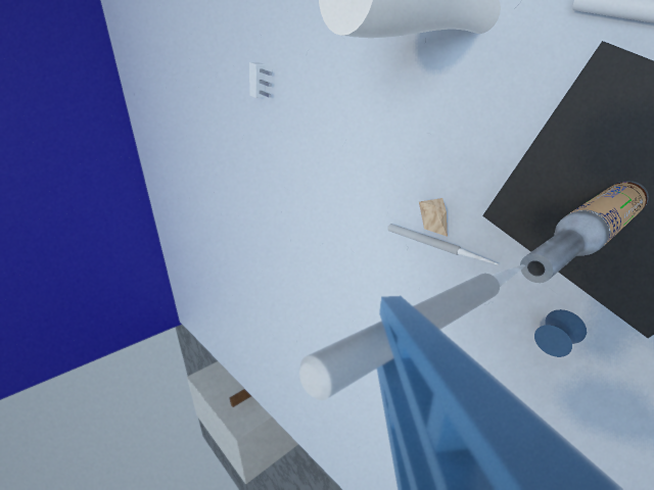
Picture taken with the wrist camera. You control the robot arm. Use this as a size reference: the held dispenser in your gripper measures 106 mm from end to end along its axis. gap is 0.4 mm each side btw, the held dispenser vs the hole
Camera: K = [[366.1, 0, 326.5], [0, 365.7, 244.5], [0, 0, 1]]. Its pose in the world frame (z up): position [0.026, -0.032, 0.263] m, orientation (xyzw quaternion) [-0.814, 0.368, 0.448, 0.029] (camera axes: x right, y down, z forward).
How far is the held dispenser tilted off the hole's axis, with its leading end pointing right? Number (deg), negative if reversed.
-3
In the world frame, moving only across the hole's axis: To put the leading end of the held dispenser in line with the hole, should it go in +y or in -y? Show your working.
Move right ≈ 3.7 mm, along [0.50, -0.87, 0.00]
Move down in the image ≈ 0.3 mm, along [-0.87, -0.50, 0.00]
y: 3.7 × -0.87 + 0.3 × -0.5 = -3.4 mm
So: -y
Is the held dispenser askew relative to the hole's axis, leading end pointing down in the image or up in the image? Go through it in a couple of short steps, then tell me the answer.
Leading end at (523, 265)
50 mm back along its center line: (462, 298)
If it were straight, that would be at (448, 321)
The difference has a component of 25.5 px up in the image
At about 3.0 px/mm, that's 25.5 / 3.0 = 8.5 mm
Its back end leans asin(8.5 / 50) = 10° that way, so its leading end points down in the image
So: Down
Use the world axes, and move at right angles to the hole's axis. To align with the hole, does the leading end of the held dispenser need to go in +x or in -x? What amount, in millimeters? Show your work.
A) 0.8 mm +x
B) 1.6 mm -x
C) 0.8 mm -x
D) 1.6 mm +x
Move right ≈ 3.7 mm, along [0.50, -0.87, 0.00]
Move down in the image ≈ 0.3 mm, along [-0.87, -0.50, 0.00]
x: 3.7 × 0.5 + 0.3 × -0.87 = 1.6 mm
So: D
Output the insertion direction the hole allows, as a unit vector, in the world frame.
[0.00, 0.00, -1.00]
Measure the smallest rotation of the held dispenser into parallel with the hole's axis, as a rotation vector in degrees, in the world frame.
[2, -10, 0]
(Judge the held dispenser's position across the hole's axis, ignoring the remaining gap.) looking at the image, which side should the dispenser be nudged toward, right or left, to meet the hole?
right
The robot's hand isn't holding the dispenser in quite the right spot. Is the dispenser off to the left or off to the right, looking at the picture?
It's off to the left.
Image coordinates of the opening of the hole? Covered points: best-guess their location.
(536, 268)
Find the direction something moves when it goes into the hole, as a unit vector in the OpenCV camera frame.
[0.75, -0.28, 0.60]
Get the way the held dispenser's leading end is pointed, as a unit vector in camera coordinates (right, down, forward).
[0.71, -0.14, 0.69]
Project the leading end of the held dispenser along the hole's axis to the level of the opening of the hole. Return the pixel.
(525, 264)
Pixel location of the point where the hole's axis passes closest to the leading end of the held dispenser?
(533, 270)
